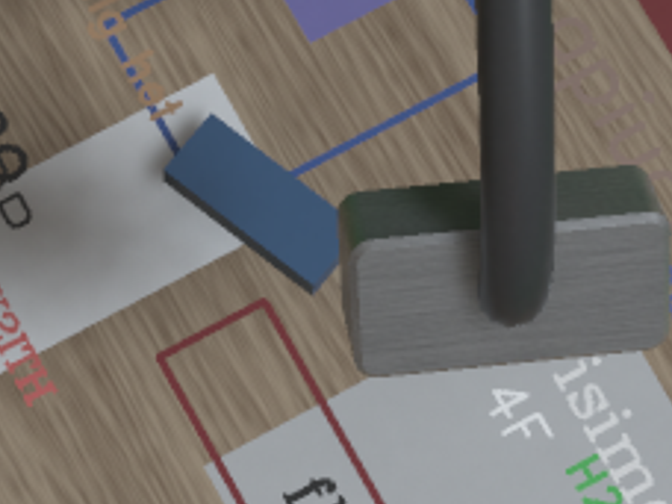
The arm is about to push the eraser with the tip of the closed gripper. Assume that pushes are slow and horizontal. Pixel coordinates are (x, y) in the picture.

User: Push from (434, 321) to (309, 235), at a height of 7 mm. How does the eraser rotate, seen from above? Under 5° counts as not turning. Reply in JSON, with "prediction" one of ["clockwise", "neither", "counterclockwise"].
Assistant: {"prediction": "neither"}
